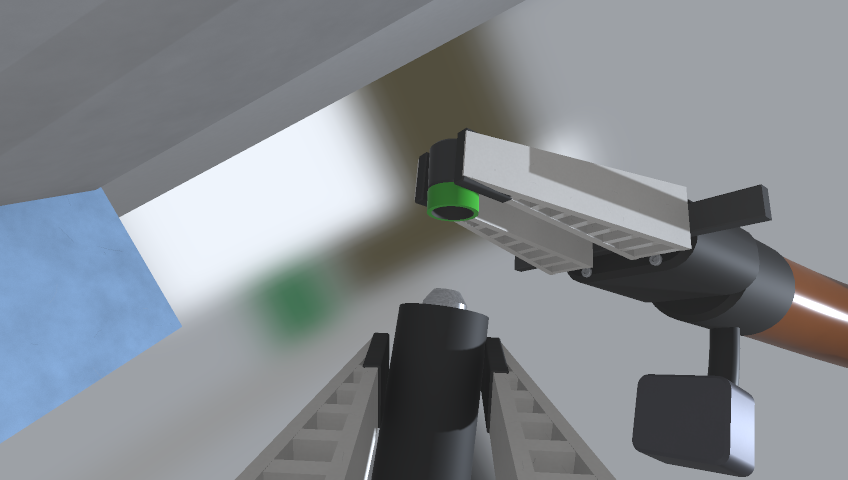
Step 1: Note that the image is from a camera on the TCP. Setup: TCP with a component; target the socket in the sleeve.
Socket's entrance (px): (452, 213)
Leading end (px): (446, 291)
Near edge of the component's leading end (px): (446, 288)
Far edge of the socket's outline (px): (452, 220)
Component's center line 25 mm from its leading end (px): (435, 371)
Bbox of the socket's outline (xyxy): [431, 206, 473, 220]
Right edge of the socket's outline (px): (473, 213)
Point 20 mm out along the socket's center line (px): (450, 271)
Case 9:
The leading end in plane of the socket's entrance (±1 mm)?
No
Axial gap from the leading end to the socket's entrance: 27.2 mm
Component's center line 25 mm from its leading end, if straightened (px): (444, 372)
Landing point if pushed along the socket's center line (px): (449, 210)
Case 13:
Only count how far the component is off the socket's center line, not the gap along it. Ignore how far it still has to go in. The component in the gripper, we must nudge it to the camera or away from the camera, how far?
Away from the camera, 2.9 mm.
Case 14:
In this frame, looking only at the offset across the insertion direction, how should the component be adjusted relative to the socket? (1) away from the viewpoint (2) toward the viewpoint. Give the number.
1
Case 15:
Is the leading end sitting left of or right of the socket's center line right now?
Left
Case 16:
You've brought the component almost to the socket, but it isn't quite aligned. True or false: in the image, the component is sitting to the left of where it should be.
True
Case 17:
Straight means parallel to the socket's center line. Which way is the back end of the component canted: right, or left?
It's canted left.
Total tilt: 6°
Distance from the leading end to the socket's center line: 3.1 mm
